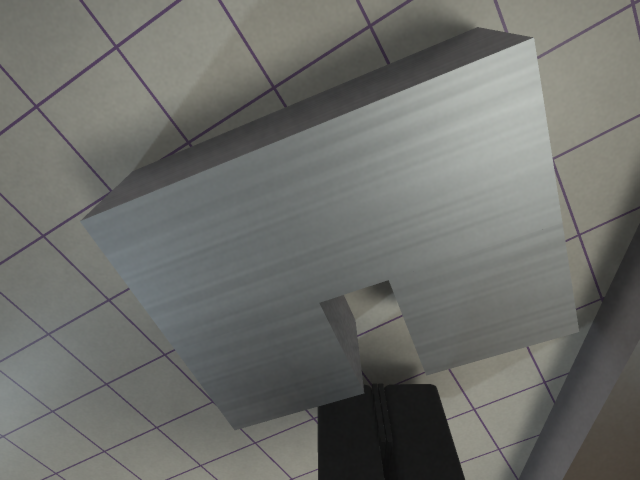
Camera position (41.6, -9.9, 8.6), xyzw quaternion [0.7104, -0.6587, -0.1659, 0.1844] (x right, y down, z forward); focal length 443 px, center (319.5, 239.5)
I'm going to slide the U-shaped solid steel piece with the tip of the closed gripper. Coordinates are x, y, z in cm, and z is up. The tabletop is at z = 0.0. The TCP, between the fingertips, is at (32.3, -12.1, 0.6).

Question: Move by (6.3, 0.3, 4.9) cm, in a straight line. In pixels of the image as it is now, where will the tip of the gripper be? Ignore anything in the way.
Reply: (497, 371)

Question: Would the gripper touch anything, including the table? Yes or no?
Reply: Yes
